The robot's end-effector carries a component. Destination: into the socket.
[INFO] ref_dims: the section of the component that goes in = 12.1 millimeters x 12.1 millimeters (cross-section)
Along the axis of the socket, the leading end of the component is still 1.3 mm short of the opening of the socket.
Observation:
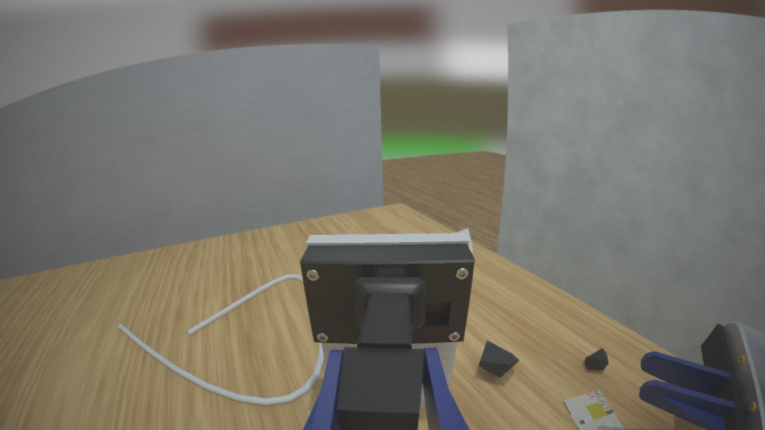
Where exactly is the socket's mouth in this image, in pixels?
(434, 315)
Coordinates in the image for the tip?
(391, 290)
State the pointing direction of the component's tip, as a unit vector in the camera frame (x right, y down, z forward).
[0.07, -0.21, 0.97]
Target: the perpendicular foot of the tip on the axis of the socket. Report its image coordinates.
(434, 317)
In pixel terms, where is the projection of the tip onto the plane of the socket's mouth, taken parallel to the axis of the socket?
(391, 288)
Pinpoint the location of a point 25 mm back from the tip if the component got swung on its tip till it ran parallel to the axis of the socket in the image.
(391, 328)
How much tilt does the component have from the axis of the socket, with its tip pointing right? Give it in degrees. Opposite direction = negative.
1
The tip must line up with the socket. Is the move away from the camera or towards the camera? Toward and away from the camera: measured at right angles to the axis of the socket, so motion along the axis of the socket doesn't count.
away
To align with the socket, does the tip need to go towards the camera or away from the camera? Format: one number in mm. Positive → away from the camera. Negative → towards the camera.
17.2
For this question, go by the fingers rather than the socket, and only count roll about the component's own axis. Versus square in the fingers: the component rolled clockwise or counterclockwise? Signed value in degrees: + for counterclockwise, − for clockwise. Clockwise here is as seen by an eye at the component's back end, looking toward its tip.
0
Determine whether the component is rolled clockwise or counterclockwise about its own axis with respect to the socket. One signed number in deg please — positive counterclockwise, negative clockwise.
0
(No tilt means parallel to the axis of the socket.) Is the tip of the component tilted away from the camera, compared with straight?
Yes
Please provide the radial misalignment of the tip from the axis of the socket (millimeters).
24.4
